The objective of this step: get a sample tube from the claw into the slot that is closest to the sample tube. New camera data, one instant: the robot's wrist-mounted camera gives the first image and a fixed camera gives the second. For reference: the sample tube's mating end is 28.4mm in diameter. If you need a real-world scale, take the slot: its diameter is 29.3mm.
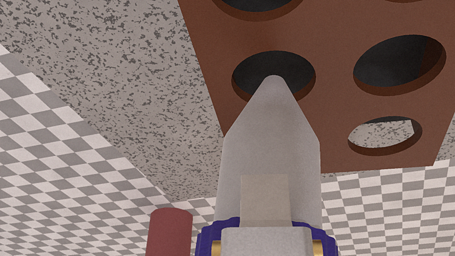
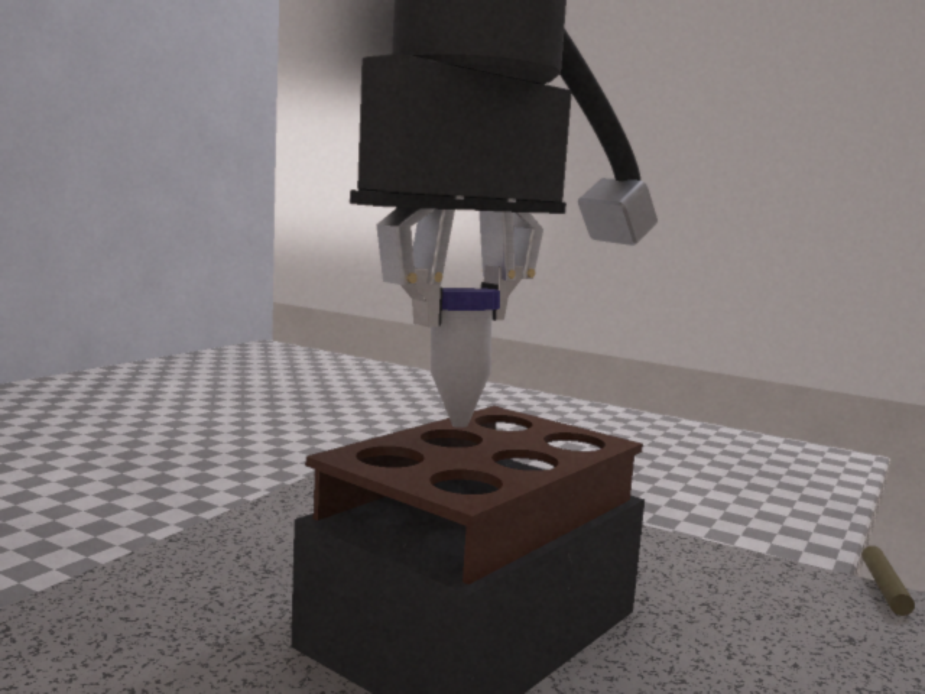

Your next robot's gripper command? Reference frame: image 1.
Tilt the sample tube's back end 4 deg to the right, pivoting on its tip. Move the sample tube 5 mm away from the viewer. Then guide it straight in.
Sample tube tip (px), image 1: (274, 82)
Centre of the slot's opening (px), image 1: (273, 81)
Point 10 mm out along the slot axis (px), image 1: (274, 103)
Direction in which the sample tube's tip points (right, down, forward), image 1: [0.10, -0.81, 0.58]
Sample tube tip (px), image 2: (460, 425)
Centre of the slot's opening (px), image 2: (451, 438)
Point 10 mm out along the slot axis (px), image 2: (452, 417)
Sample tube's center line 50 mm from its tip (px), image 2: (461, 319)
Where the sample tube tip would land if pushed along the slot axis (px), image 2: (459, 436)
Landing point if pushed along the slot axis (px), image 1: (273, 71)
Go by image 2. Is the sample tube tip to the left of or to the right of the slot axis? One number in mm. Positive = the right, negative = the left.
+4
